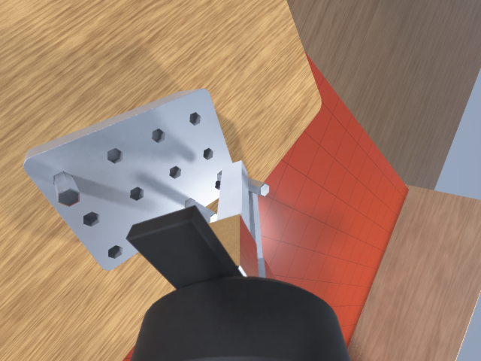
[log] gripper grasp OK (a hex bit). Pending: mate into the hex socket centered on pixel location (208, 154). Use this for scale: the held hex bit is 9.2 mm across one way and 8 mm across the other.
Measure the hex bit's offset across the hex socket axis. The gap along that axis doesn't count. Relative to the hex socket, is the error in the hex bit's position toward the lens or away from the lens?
Away from the lens

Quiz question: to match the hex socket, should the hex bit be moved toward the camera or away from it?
Toward it

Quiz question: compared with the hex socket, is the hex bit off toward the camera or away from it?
Away from it

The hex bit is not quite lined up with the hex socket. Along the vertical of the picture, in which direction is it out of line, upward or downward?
Downward

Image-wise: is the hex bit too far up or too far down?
Too far down

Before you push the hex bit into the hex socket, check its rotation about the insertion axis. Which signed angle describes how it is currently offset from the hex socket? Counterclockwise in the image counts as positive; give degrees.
+8.8°

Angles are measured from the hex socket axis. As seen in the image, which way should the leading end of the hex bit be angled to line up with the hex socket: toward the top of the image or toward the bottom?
top

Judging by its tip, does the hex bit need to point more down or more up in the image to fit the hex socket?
up
